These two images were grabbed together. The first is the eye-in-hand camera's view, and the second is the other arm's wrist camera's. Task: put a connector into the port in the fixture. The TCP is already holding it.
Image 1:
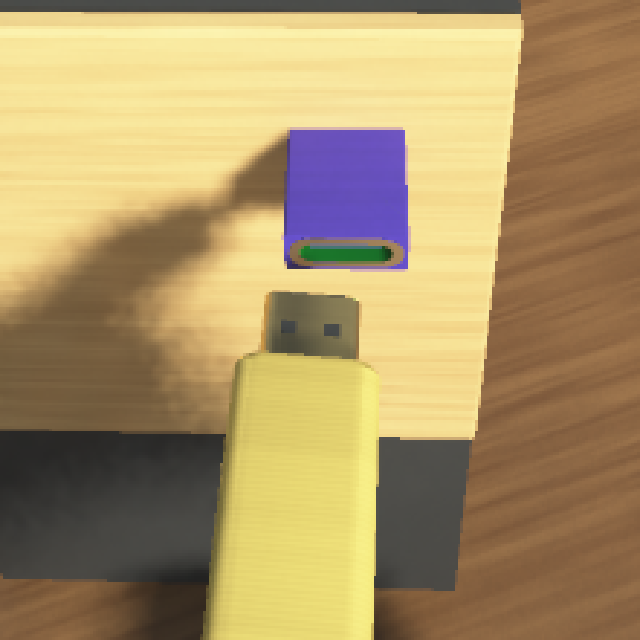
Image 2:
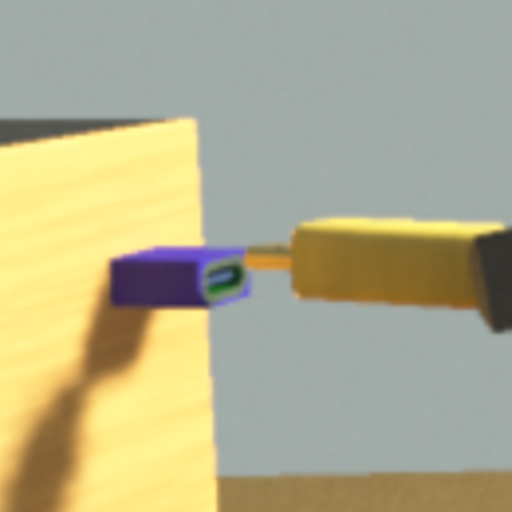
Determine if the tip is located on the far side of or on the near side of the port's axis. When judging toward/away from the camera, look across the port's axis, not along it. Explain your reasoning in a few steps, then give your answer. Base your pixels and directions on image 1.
Image 1: tip at (312, 299), port at (346, 253)
Image 2: tip at (261, 255), port at (224, 278)
Let g be the gap along the axis, d the offset away from image 1's camera, and s the offset to the right in image 1
s ≈ -2.9 mm
In image 1 it looks 3.9 mm out along the axis: 0.85 g + 0.53 d + 0.01 s = 3.9
In image 2 it looks -2.7 mm across the axis (down is positive): 0.99 d - 0.13 s = -2.7
Solving: g = 6.6 mm, d = -3.1 mm
Answer: Near side
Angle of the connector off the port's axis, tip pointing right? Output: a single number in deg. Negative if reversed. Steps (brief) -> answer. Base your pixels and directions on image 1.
Tip at (312, 299)
20 mm back along its center line: (294, 546)
If it were straight, that would be at (306, 545)
The difference has a component of 12.1 px left
At about 13.35 px/mm, that's 12.1 / 13.35 = 0.9 mm
Its tail end leans asin(0.9 / 20) = 3° that way, so its tip points right
Answer: 3
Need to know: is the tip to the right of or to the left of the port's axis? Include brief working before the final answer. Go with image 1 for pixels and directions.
Tip at (312, 299), port at (346, 253)
Gap along the axis ≈ 6.5 mm
Pushed straight in, it lands at (314, 232)
Its miss has a component of 32.1 px left
Scale that way ≈ 11.02 px/mm
Offset = 32.1 / 11.02 = 2.9 mm
Answer: Left
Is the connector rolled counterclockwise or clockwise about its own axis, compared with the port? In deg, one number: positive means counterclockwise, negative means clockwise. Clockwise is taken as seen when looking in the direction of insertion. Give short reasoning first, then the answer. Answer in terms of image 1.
Across its tip, its midline runs from (265, 295) to (360, 303)
Matched to the port, that would run from (265, 296) to (360, 302)
So it's rolled about 2° clockwise
Answer: -2
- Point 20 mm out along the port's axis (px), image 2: (382, 283)
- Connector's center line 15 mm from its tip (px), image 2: (379, 261)
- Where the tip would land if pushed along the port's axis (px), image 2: (210, 253)
